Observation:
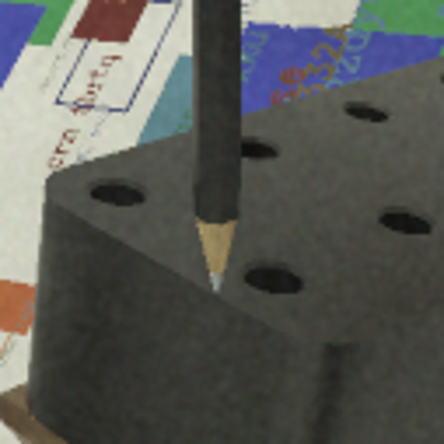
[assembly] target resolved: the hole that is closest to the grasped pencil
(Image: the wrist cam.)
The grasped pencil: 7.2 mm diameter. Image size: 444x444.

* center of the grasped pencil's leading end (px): (216, 290)
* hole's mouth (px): (274, 276)
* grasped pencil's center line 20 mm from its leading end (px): (216, 167)
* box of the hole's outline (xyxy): [245, 262, 304, 291]
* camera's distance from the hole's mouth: 22.0 cm
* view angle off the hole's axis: 62°
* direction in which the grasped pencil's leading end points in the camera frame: [0.00, 0.93, 0.37]

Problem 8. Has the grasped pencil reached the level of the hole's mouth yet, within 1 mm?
yes
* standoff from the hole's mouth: 0.0002 m
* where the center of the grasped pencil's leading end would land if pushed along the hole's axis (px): (216, 291)
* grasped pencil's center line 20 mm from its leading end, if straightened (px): (234, 169)

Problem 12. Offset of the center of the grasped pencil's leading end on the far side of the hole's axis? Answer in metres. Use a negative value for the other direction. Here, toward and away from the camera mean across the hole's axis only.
-0.0075

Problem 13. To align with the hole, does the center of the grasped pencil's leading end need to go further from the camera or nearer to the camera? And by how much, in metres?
0.0075 m further

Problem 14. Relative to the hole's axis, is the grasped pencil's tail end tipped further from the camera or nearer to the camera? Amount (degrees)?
1° further

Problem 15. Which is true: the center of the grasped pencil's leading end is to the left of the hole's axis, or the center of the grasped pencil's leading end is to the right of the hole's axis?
left

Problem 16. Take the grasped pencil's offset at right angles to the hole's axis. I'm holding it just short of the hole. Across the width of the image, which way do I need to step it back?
To the right.
